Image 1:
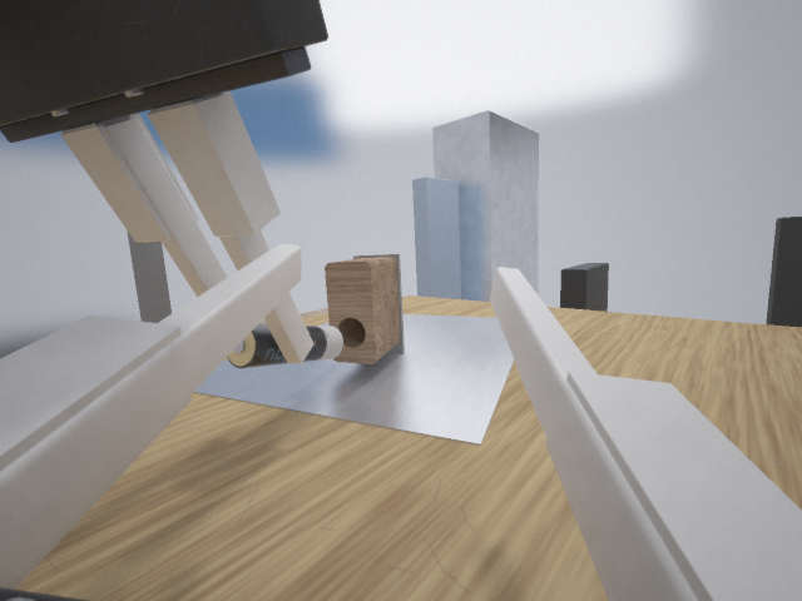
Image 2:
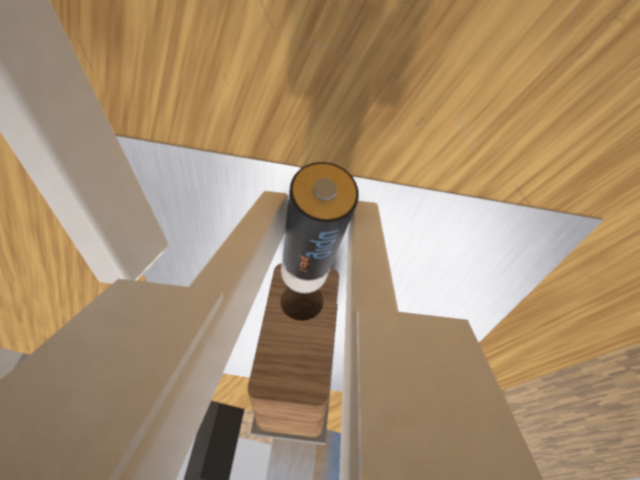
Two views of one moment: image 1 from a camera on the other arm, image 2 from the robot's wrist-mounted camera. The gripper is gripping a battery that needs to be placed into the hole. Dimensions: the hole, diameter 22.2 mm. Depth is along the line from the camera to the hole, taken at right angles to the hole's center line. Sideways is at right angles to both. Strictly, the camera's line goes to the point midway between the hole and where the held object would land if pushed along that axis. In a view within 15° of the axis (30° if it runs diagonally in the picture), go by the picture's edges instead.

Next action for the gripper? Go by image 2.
Swing the battery's back end 5 degrees left and 15 degrees farther from the camera, pivoting on its tip. Move the battery 0.9 mm left and 1.0 mm farther from the camera. Then guide it straight in.
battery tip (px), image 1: (329, 342)
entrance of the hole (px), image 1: (351, 332)
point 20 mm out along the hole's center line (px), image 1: (337, 340)
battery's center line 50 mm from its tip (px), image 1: (272, 344)
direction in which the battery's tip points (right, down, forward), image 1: [0.44, 0.09, 0.90]
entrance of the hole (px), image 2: (302, 301)
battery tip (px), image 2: (304, 270)
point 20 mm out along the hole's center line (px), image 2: (302, 279)
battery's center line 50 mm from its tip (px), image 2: (316, 220)
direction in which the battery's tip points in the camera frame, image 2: [-0.12, 0.41, 0.90]
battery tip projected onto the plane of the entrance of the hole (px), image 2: (303, 302)
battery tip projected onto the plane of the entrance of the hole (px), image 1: (350, 331)
